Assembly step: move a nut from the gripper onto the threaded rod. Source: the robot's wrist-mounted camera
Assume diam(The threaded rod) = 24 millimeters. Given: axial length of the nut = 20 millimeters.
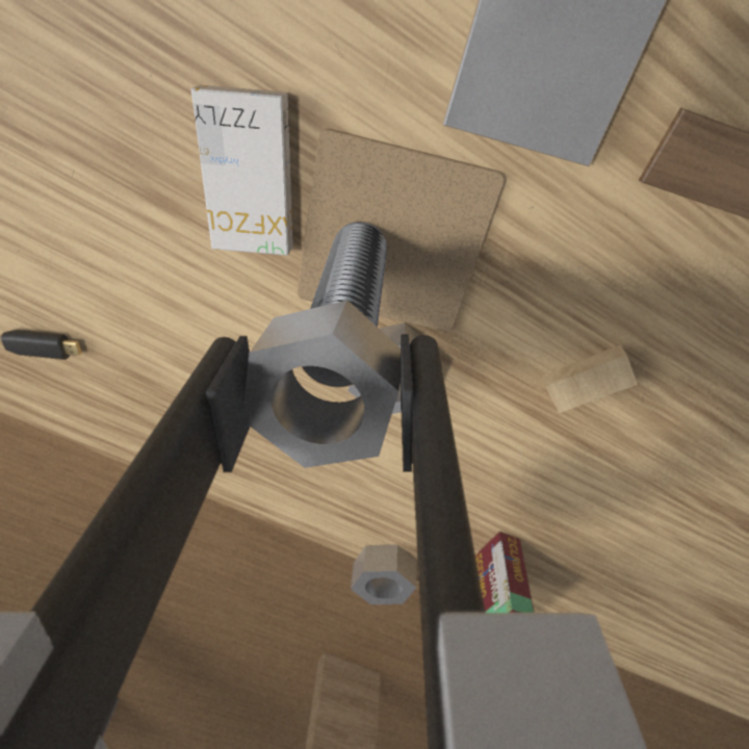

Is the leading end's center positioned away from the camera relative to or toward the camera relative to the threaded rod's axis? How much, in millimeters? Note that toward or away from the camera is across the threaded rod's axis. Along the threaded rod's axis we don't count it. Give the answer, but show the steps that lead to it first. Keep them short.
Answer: Leading end at (333, 366), threaded rod at (334, 358)
Gap along the axis ≈ 4.3 mm
Pushed straight on, it lands at (334, 358)
Its miss has a component of 0.1 px away from the camera
Scale that way ≈ 2.72 px/mm
Offset = 0.1 / 2.72 = 0.0 mm
So: 0.0 mm

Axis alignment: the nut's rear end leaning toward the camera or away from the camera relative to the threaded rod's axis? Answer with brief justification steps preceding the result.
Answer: Leading end at (333, 366)
20 mm back along its center line: (317, 405)
If it were straight, that would be at (323, 410)
The difference has a component of 3.2 px toward the camera
At about 2.91 px/mm, that's 3.2 / 2.91 = 1.1 mm
Its rear end leans asin(1.1 / 20) = 3° that way, so its leading end points away from the camera
So: toward

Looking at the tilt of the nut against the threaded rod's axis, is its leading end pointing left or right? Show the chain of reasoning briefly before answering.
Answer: Leading end at (333, 366)
20 mm back along its center line: (317, 405)
If it were straight, that would be at (323, 410)
The difference has a component of 6.4 px left
At about 3.84 px/mm, that's 6.4 / 3.84 = 1.7 mm
Its rear end leans asin(1.7 / 20) = 5° that way, so its leading end points right
So: right

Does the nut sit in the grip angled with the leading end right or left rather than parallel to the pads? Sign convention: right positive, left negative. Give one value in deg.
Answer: 6

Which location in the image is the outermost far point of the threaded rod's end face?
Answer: (328, 386)

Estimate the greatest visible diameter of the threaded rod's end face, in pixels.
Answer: 72 px

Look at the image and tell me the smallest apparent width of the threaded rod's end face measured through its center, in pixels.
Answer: 59 px

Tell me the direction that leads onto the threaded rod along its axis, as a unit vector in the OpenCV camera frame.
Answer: [0.05, -0.58, 0.82]

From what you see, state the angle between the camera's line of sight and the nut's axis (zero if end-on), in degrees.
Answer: 33°

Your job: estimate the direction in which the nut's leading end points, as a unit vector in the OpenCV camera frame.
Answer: [0.12, -0.51, 0.85]

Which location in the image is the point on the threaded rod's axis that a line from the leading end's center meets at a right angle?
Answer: (333, 366)
